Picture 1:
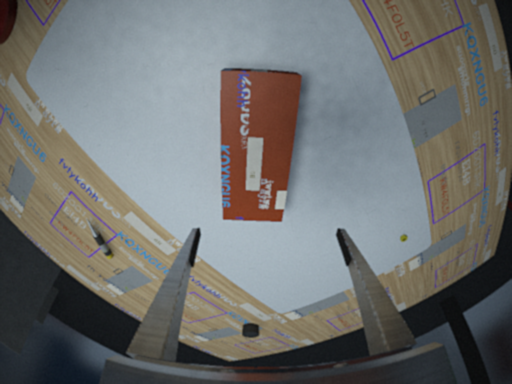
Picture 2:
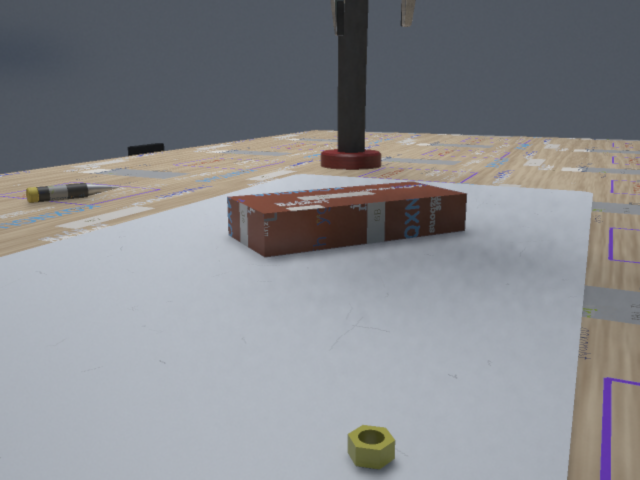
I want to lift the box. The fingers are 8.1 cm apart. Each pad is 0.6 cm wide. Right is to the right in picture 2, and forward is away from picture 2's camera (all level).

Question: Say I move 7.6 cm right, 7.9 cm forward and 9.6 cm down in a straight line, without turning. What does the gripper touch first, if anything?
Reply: Nothing
